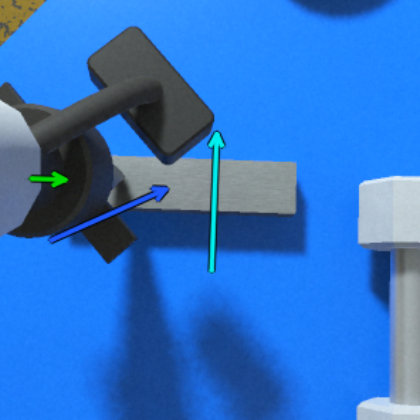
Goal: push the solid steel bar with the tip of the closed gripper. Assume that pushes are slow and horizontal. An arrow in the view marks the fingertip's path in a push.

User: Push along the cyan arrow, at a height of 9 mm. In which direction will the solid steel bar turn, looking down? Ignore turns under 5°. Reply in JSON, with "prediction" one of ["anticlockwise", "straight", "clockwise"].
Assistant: {"prediction": "anticlockwise"}
